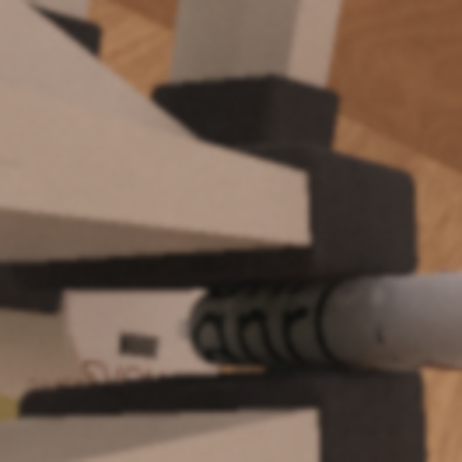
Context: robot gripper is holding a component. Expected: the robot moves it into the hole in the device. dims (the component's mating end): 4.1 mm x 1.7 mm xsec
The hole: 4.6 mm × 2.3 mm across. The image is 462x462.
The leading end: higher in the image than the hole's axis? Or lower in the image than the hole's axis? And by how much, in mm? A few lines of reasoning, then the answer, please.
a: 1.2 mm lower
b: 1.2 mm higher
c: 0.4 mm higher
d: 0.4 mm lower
Leading end at (194, 331), hole at (138, 345)
Gap along the axis ≈ 10.7 mm
Pushed straight in, it lands at (134, 333)
Its miss has a component of 12.0 px up in the image
Scale that way ≈ 10.06 px/mm
Offset = 12.0 / 10.06 = 1.2 mm
So: b

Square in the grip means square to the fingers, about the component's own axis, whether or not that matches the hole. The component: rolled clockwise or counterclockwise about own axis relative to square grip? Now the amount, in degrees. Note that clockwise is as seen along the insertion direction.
9 deg clockwise

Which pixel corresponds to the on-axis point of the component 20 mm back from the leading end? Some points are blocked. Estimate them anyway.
(325, 326)

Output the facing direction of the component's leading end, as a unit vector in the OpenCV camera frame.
[-0.64, 0.03, 0.77]

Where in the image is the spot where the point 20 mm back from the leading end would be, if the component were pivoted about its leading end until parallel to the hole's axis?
(325, 325)
